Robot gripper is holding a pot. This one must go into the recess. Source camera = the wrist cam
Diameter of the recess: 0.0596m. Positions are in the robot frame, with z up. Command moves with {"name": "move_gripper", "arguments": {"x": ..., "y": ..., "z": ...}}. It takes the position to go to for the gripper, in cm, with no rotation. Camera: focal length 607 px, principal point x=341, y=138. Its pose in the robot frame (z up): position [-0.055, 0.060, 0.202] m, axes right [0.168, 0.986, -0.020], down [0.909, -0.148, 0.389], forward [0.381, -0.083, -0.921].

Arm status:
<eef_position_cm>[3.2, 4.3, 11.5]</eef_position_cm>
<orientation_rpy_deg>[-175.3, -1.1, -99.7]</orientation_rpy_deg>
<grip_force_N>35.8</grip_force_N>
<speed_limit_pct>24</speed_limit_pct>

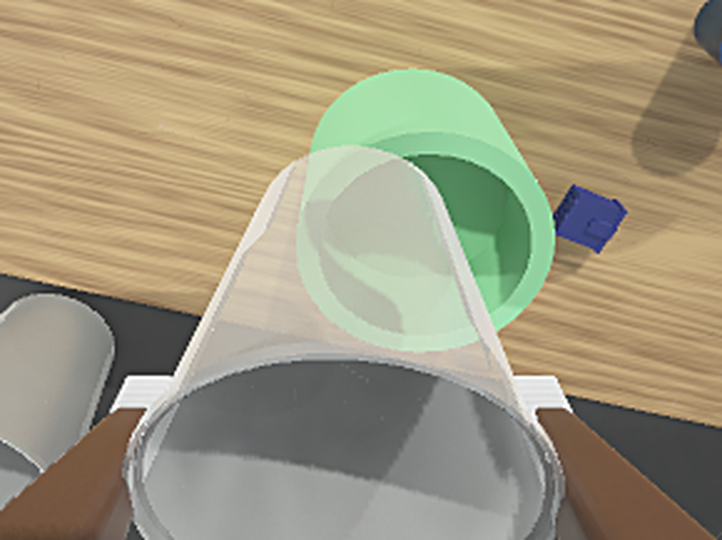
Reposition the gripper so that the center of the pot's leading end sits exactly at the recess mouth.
{"name": "move_gripper", "arguments": {"x": 4.8, "y": 6.1, "z": 10.5}}
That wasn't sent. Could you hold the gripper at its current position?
{"name": "move_gripper", "arguments": {"x": 3.2, "y": 4.3, "z": 11.5}}
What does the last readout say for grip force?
35.8 N
